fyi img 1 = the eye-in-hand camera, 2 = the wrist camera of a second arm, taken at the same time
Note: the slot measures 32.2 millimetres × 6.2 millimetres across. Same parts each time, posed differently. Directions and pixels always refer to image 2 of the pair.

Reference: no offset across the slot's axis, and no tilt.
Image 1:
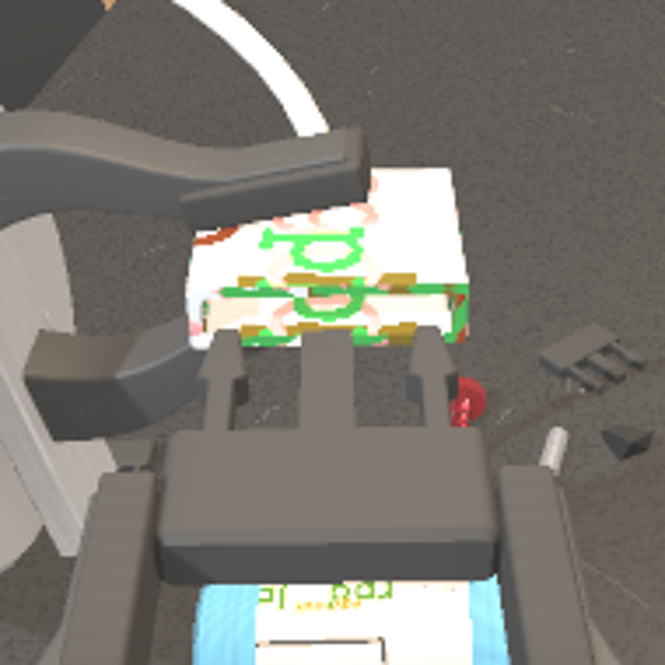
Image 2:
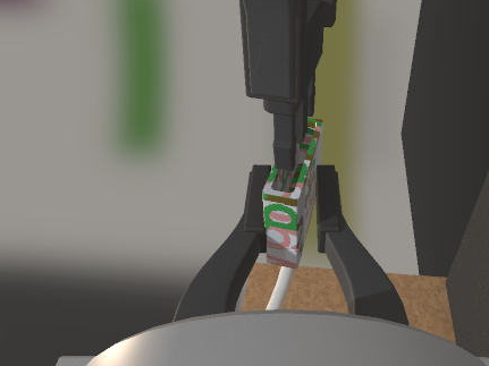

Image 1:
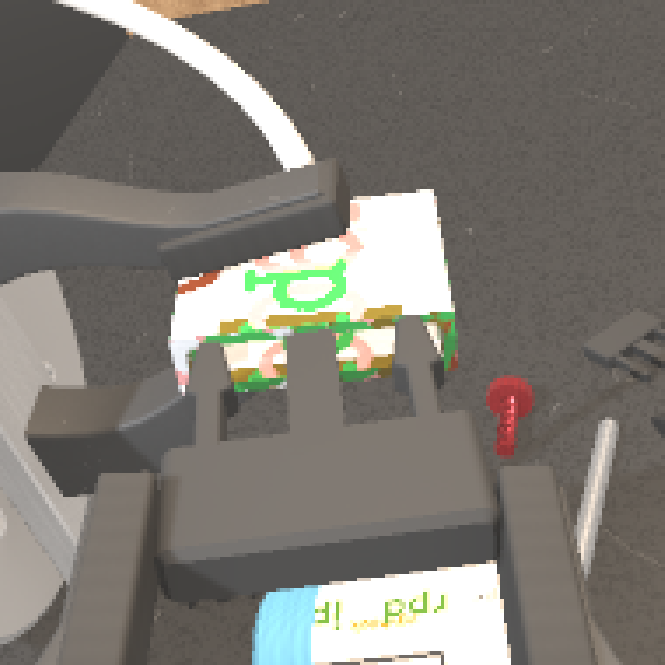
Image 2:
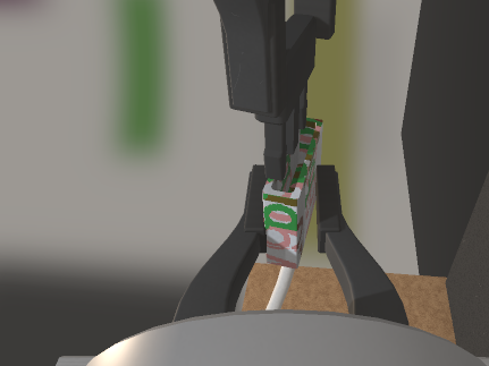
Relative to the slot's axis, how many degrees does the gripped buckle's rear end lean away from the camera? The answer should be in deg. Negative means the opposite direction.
3
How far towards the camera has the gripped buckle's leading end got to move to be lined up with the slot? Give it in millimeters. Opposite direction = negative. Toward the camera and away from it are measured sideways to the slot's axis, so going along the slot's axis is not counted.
0.4
